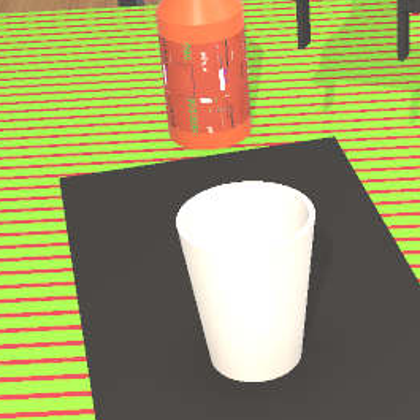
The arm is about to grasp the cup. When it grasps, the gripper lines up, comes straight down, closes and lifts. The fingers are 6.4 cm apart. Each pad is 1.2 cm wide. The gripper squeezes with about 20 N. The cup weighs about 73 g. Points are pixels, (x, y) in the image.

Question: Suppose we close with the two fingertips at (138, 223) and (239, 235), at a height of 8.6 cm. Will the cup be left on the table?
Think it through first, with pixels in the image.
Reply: Way in: clear.
The fingers overlap it by 1.4 cm from their tips.
Width at the pads: 0.4 cm
Once gripped, the pads press on it head-on.
Weight: about 73 g
Center of mass: (251, 290), 3.8 cm horizontally from the middle of where it's gripped
The pads can hold that.
Answer: No
